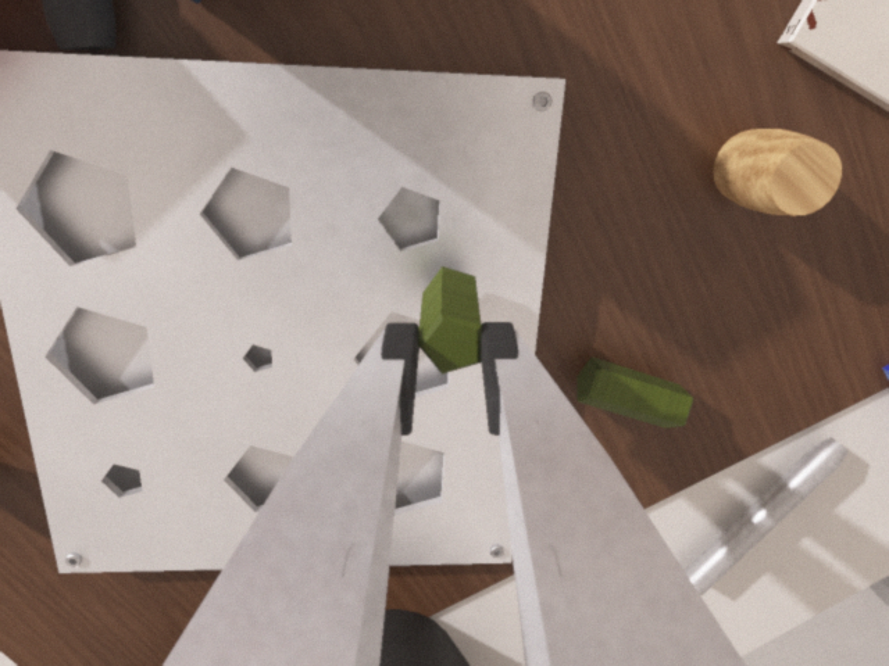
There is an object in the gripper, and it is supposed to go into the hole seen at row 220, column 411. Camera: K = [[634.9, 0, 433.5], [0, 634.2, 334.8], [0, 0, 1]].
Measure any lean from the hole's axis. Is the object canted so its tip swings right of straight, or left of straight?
Right
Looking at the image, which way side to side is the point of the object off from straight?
Right
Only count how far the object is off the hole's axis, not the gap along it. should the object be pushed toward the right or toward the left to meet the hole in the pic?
toward the left
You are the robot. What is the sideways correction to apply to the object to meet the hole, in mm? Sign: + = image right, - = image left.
-10 mm
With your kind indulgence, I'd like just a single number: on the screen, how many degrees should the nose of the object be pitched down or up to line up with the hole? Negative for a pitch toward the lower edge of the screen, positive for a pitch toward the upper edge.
-3°
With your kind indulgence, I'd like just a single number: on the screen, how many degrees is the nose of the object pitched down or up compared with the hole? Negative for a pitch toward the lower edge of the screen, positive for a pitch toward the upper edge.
+3°
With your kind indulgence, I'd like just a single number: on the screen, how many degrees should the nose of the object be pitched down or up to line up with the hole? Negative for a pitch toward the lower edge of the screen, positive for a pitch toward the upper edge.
-3°
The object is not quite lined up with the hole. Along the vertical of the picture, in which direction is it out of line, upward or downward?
Downward
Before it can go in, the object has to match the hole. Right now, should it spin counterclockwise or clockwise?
clockwise
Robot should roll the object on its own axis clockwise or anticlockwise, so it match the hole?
clockwise
